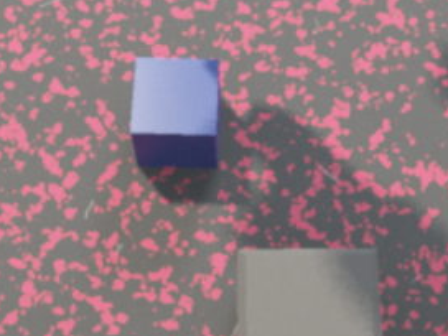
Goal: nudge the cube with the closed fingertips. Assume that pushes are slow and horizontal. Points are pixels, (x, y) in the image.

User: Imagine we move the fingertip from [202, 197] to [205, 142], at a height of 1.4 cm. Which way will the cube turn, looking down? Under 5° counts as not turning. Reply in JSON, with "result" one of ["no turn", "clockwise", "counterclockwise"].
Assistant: {"result": "counterclockwise"}
